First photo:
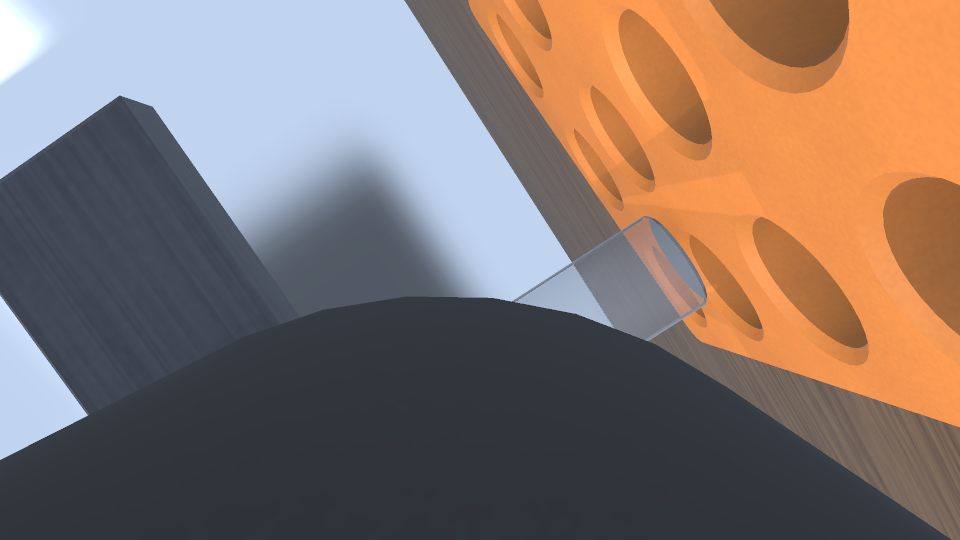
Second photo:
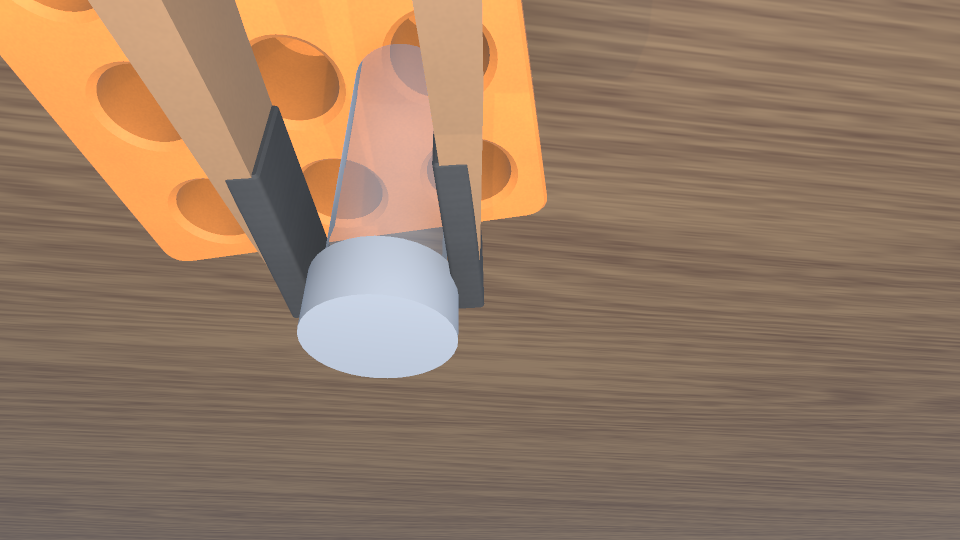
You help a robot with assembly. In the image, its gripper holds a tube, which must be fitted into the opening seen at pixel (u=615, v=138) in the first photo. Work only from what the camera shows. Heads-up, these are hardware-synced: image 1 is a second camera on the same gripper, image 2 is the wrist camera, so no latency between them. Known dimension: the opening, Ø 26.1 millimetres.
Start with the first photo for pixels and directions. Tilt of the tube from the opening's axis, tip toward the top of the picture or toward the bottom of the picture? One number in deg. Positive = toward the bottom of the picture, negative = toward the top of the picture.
1
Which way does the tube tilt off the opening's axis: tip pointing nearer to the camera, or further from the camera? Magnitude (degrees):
2 degrees nearer
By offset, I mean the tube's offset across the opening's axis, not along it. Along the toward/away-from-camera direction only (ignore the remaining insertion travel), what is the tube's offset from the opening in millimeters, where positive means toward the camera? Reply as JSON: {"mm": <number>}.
{"mm": -3.2}
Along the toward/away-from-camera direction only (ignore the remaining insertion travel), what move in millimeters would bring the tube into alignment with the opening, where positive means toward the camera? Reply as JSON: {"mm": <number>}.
{"mm": 3.2}
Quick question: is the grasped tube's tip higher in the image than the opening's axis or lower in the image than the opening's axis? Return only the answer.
Lower
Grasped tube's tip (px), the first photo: [677, 257]
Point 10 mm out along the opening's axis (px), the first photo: [579, 162]
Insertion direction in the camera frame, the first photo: [0.83, -0.56, -0.03]
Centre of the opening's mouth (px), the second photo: [288, 85]
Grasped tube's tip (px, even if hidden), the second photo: [404, 83]
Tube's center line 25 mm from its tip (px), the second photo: [397, 148]
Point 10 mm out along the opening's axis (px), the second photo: [282, 108]
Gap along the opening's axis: 3.4 mm
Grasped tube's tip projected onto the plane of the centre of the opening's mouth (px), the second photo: [404, 75]
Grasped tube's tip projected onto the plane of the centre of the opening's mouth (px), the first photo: [689, 249]
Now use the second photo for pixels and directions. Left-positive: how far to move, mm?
28.8 mm
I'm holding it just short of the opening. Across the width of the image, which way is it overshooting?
To the right.
